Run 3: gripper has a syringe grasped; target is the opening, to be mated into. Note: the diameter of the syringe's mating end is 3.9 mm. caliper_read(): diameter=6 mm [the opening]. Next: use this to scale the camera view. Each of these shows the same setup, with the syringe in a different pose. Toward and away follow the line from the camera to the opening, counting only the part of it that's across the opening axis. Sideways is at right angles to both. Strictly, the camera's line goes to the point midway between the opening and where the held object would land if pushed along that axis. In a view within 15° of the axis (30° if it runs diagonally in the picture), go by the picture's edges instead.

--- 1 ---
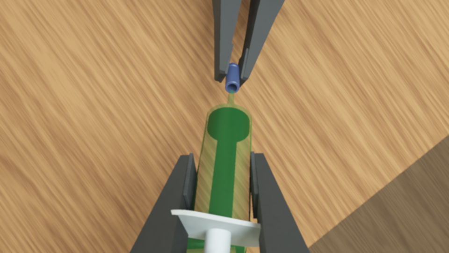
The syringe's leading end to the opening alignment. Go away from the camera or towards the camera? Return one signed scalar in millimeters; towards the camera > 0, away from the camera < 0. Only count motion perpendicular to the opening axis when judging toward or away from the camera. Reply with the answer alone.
-3
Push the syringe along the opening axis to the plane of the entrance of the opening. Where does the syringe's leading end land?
(231, 83)

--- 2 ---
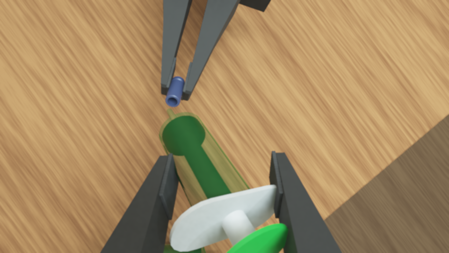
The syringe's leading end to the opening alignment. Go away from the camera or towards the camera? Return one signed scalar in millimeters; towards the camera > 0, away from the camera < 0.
2
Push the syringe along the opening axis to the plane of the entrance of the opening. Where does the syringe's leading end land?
(171, 103)
